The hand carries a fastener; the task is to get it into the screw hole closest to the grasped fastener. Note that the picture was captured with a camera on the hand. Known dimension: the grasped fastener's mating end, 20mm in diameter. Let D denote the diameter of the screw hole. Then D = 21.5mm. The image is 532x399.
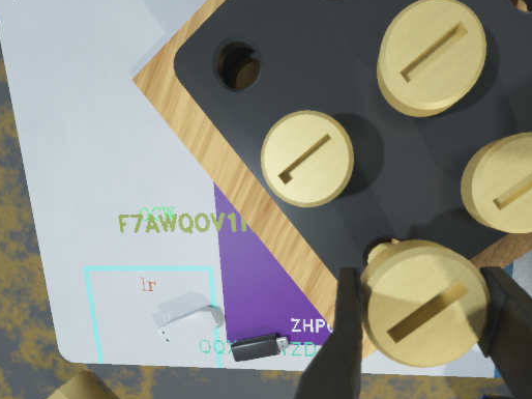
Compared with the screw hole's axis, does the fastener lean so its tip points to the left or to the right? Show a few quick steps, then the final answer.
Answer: Tip at (387,261)
50 mm back along its center line: (412,294)
If it were straight, that would be at (404,295)
The difference has a component of 8.5 px to the right
At about 2.99 px/mm, that's 8.5 / 2.99 = 2.8 mm
Its tail end leans asin(2.8 / 50) = 3° that way, so its tip points to the left
Final answer: left
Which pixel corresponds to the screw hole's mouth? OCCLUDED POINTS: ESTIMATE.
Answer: (387,259)
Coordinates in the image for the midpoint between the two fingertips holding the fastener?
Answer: (414,297)
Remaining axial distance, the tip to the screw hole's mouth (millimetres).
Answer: Unclear when looking along the axis: roughly 0 to 16 mm. A side view would settle it.
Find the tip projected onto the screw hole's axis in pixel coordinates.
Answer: (387,260)
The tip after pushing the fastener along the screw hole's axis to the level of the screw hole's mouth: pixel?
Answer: (387,259)
